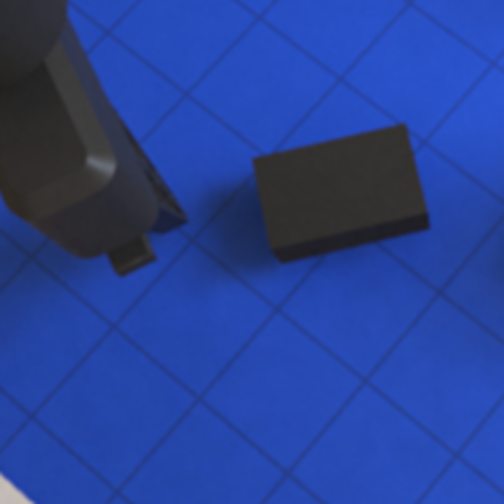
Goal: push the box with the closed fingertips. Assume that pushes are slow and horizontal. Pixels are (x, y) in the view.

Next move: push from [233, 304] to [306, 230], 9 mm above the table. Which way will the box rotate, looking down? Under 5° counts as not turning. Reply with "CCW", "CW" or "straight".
straight
